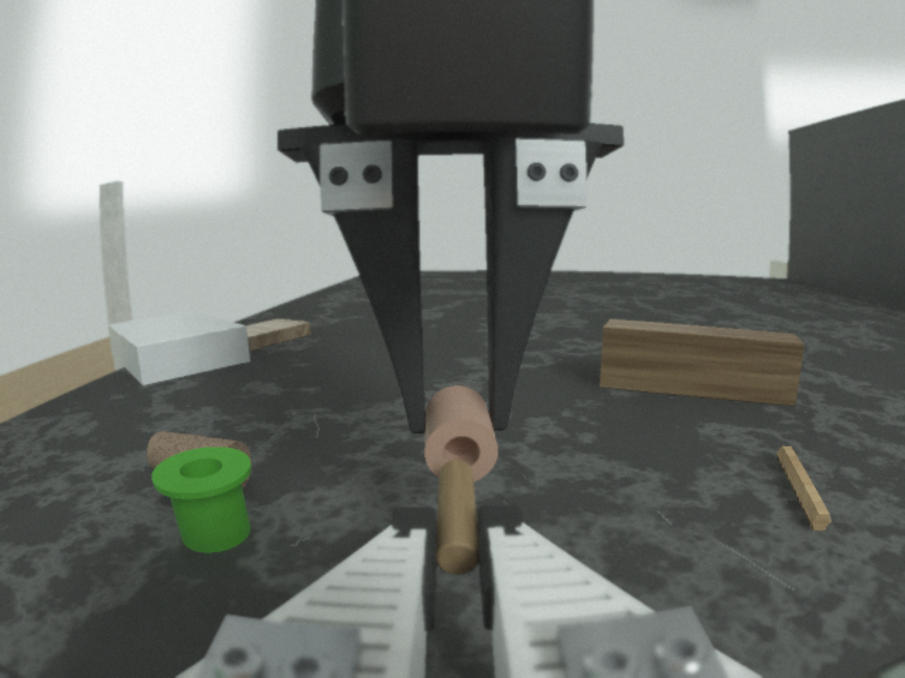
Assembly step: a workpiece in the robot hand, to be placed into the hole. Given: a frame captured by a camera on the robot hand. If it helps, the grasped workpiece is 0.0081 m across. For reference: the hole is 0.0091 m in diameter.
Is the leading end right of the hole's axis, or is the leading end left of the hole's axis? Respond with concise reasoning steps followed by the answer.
Leading end at (456, 473), hole at (461, 452)
Gap along the axis ≈ 3.5 mm
Pushed straight in, it lands at (455, 466)
Its miss has a component of 7.7 px left
Scale that way ≈ 4.07 px/mm
Offset = 7.7 / 4.07 = 1.9 mm
Final answer: left

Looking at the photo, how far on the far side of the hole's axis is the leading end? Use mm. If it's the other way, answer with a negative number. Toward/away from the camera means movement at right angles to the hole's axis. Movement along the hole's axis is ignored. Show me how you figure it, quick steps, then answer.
Leading end at (456, 473), hole at (461, 452)
Gap along the axis ≈ 3.5 mm
Pushed straight in, it lands at (455, 466)
Its miss has a component of 13.0 px away from the camera
Scale that way ≈ 3.55 px/mm
Offset = 13.0 / 3.55 = 3.7 mm
Final answer: 3.7

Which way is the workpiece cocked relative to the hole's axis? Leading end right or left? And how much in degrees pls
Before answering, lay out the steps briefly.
Leading end at (456, 473)
30 mm back along its center line: (457, 549)
If it were straight, that would be at (463, 550)
The difference has a component of 6.1 px left
At about 5.31 px/mm, that's 6.1 / 5.31 = 1.1 mm
Its tail end leans asin(1.1 / 30) = 2° that way, so its leading end points right
Final answer: right, 2 degrees
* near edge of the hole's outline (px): (459, 436)
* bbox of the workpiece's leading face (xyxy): [441, 460, 470, 485]
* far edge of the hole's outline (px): (463, 468)
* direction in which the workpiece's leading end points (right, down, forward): [0.00, -0.24, 0.97]
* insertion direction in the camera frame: [-0.04, -0.25, 0.97]
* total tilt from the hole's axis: 2 degrees
